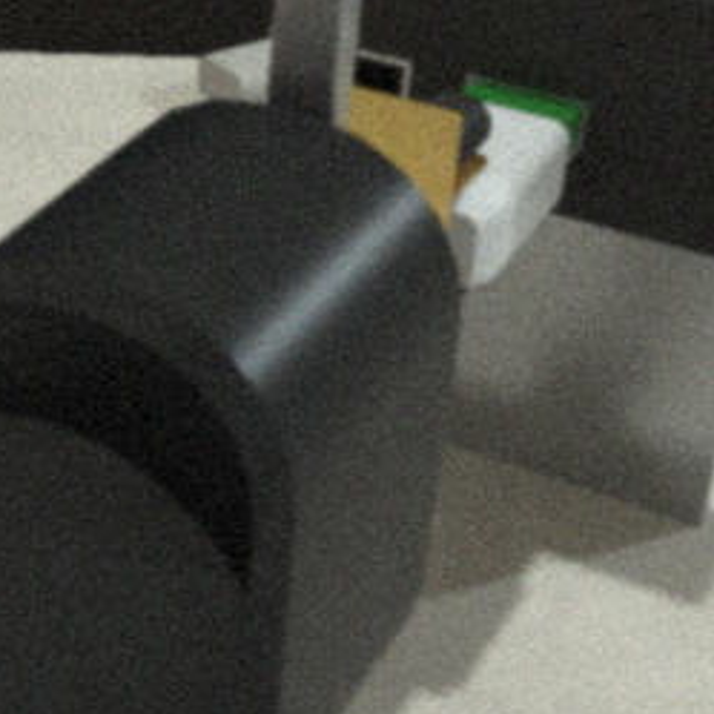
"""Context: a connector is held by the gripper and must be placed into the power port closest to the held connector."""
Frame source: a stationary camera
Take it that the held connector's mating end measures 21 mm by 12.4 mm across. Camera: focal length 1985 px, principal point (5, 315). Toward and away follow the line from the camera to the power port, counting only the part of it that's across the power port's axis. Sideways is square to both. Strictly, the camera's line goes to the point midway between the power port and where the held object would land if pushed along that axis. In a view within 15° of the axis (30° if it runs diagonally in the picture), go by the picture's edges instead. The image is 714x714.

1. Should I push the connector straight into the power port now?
Yes. It's lined up and straight, so push it straight in.
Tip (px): (521, 125)
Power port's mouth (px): (522, 124)
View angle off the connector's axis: 30 deg
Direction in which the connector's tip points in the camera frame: [0.54, -0.45, 0.71]
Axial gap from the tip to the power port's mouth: 0 mm
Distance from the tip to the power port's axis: 0 mm
